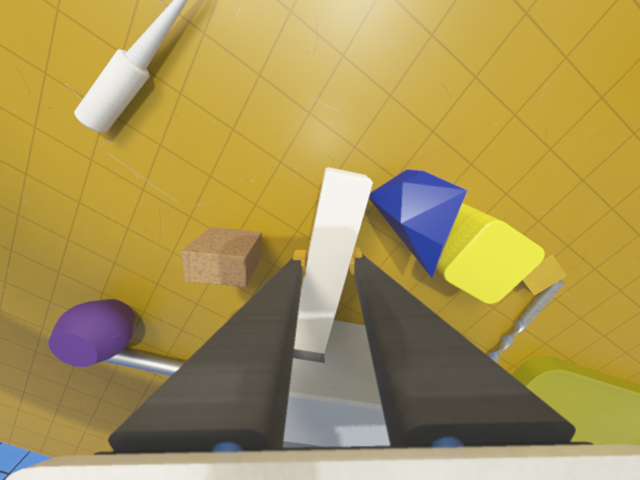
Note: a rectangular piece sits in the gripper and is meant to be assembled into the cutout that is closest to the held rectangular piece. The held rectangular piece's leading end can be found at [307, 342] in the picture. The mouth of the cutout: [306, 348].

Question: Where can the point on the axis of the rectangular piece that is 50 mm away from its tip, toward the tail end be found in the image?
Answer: [323, 275]
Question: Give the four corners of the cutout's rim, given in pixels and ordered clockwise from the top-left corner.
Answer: [290, 335], [324, 340], [324, 363], [286, 357]
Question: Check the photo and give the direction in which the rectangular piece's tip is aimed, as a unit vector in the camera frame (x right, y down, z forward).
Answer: [-0.20, 0.90, 0.38]
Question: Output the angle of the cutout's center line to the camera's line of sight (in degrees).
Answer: 43°
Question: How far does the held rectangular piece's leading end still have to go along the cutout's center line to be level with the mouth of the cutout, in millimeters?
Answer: 1 mm
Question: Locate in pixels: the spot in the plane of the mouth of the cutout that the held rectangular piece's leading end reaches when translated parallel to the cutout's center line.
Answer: [307, 343]
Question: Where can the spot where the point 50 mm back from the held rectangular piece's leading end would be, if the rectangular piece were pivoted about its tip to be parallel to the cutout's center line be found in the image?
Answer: [323, 275]
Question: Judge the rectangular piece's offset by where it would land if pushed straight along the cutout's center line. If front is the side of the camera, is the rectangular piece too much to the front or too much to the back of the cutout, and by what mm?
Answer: Too much to the back, 4 mm.
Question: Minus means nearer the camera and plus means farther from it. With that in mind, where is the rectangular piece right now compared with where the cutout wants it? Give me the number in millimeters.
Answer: +4 mm
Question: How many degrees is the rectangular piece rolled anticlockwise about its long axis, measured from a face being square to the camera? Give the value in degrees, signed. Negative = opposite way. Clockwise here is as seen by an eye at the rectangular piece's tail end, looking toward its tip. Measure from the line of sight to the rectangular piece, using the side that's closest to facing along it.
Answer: 7
